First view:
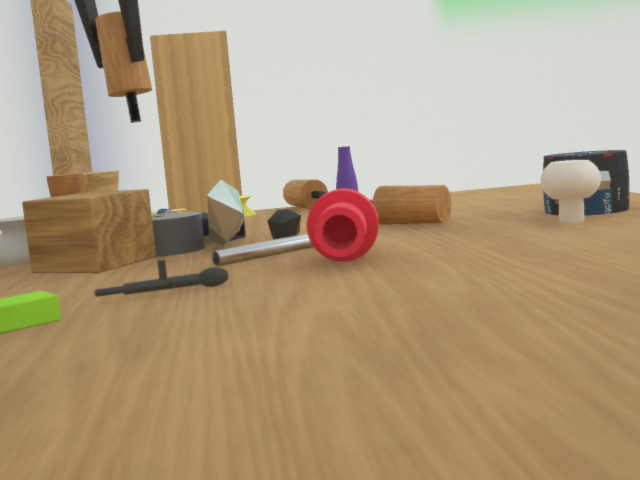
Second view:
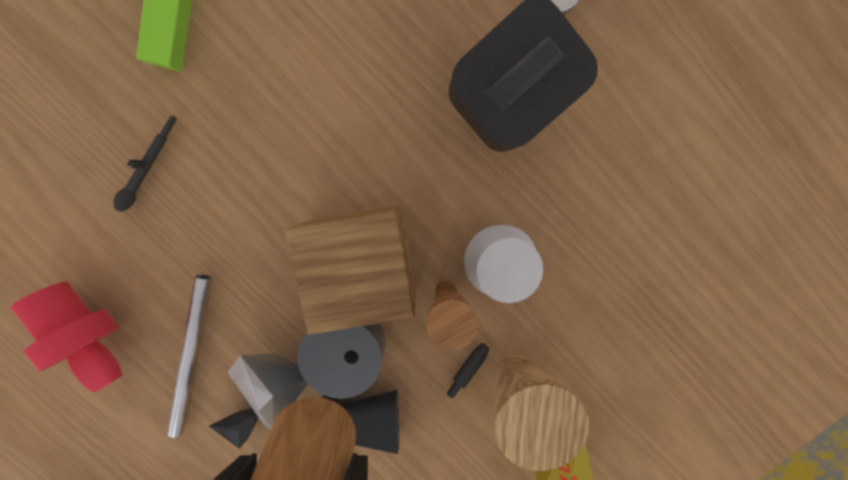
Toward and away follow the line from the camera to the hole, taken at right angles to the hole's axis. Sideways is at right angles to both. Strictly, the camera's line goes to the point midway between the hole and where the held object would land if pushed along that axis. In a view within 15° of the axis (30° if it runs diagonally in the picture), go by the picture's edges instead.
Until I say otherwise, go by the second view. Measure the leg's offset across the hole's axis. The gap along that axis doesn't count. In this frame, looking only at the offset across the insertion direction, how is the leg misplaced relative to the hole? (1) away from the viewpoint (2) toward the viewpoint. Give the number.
2
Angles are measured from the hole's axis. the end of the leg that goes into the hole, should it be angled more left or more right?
right
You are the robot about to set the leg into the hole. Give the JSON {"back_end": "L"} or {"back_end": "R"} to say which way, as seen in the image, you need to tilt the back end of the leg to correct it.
{"back_end": "L"}
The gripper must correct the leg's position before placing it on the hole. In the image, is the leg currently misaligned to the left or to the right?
To the left
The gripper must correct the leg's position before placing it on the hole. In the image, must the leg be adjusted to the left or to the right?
To the right
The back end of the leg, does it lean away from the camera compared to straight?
No
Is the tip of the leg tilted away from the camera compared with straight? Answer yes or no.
yes
